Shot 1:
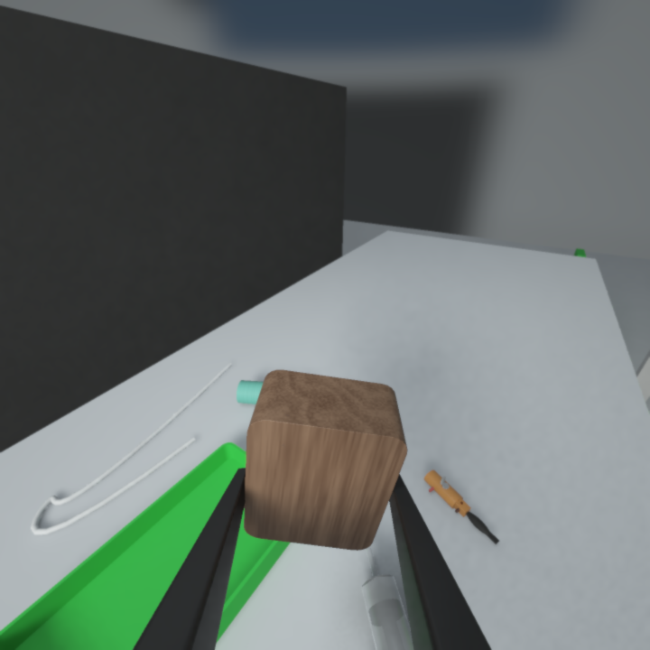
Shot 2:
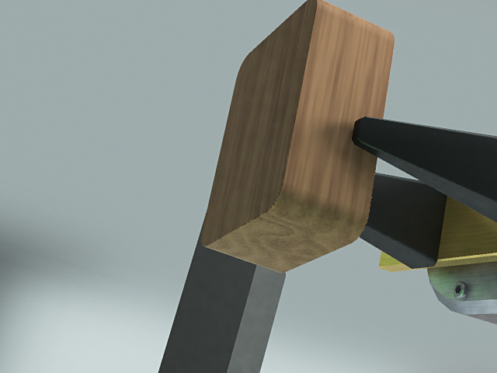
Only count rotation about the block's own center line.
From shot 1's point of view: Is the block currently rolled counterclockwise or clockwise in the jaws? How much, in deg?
clockwise, 8 degrees
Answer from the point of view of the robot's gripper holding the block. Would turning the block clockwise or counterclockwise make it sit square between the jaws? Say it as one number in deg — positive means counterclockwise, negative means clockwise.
+8
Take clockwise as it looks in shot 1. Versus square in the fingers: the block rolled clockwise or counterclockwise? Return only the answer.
clockwise
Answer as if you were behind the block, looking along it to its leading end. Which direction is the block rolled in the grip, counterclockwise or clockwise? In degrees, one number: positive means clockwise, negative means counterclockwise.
+8
